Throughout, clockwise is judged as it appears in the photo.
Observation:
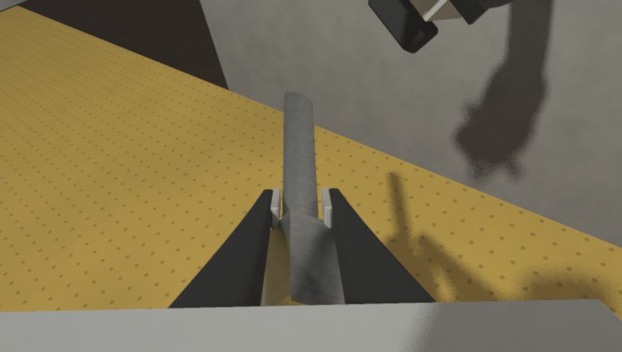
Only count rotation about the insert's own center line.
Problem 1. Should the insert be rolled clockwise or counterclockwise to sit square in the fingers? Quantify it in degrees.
32° counterclockwise

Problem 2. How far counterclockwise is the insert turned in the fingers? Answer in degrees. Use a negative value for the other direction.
-32
